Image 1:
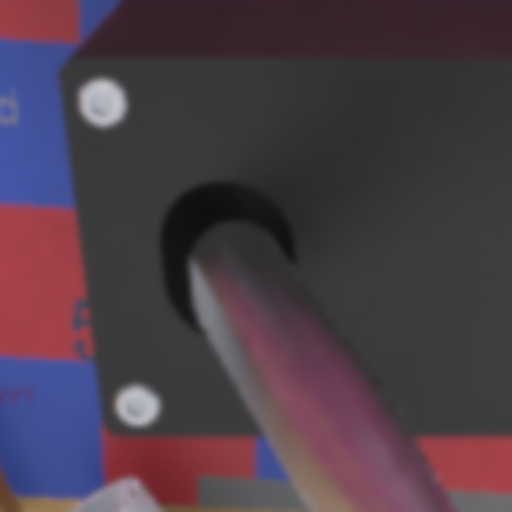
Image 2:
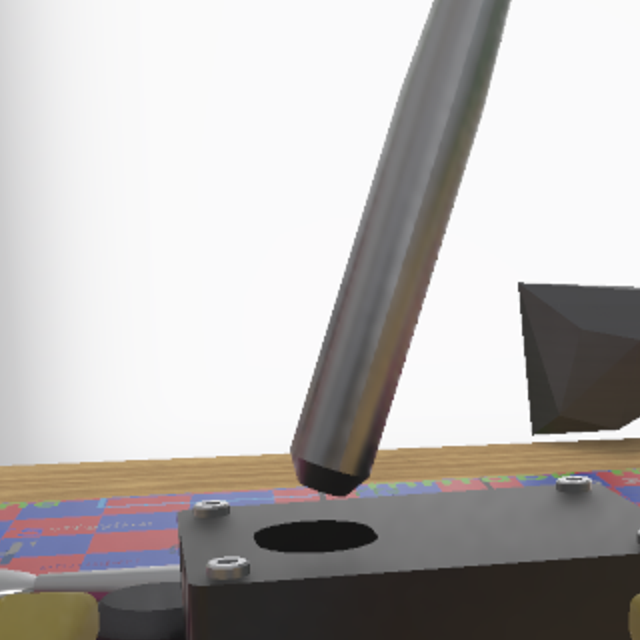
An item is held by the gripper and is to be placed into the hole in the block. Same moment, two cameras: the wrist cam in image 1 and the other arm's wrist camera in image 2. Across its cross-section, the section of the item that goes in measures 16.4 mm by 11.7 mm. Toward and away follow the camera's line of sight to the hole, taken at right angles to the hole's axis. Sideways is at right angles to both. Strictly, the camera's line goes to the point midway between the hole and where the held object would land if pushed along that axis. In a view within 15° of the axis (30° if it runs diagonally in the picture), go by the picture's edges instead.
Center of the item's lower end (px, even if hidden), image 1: (231, 273)
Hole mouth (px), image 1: (228, 263)
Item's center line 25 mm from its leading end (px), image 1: (273, 337)
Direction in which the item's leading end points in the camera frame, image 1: [-0.34, -0.45, 0.83]
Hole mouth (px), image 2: (314, 535)
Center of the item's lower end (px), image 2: (321, 488)
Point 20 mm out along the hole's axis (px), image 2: (308, 402)
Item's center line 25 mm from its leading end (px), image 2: (371, 327)
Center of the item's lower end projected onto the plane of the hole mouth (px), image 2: (323, 533)
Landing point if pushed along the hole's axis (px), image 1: (238, 255)
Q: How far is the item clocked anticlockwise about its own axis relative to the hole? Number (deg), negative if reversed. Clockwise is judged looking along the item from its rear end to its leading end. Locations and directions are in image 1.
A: 2
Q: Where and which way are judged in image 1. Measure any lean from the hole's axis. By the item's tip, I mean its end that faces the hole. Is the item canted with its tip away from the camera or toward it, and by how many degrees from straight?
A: Tip away from the camera, 10°
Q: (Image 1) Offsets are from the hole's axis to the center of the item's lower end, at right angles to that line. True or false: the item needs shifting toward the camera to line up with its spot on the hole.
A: False
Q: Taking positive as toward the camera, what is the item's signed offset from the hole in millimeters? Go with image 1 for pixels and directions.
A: +2 mm
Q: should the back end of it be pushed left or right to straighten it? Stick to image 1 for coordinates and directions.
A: left
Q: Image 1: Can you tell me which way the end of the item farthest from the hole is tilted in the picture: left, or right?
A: Right
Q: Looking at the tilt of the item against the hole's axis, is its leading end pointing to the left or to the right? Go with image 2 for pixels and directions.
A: Left
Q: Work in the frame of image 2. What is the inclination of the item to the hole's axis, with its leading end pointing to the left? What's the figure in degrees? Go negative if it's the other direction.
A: 20
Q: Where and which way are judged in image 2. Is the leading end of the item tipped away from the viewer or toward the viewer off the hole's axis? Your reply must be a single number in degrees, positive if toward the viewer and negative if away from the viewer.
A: 3
